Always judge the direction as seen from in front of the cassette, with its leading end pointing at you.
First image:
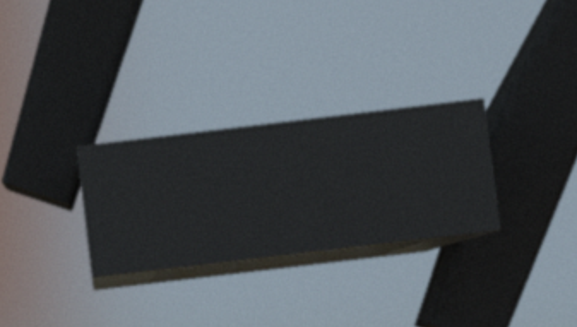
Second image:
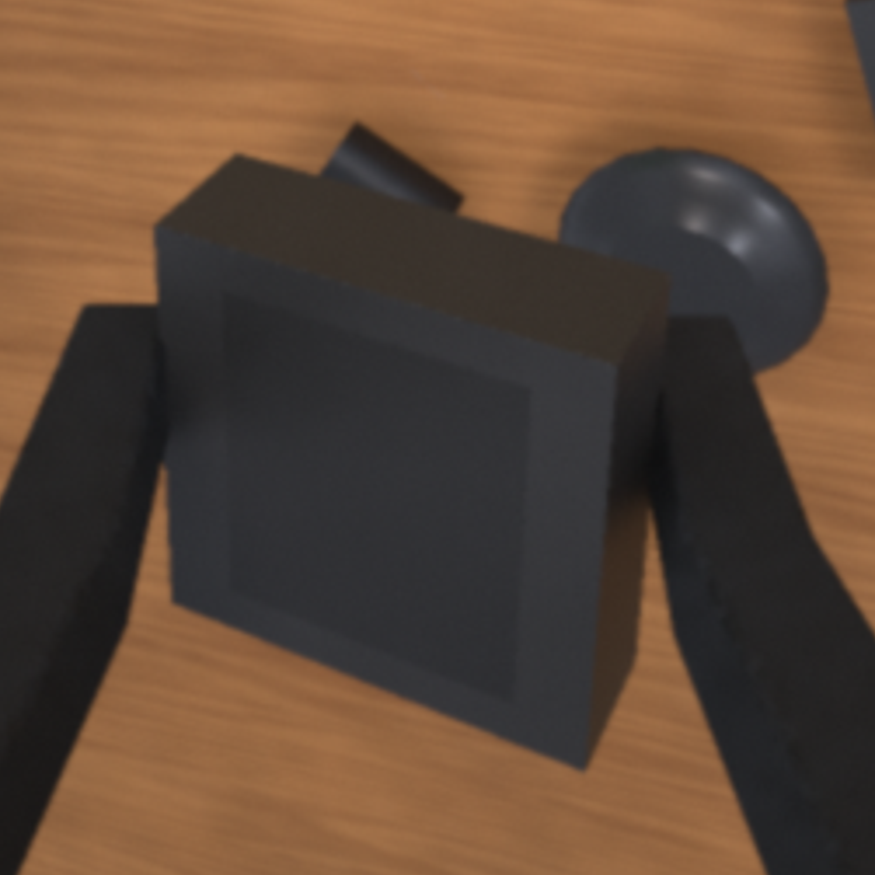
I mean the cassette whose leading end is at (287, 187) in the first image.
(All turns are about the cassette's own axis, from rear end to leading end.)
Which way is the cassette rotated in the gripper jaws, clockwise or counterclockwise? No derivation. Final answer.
counterclockwise
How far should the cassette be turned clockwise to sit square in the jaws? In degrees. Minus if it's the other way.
25
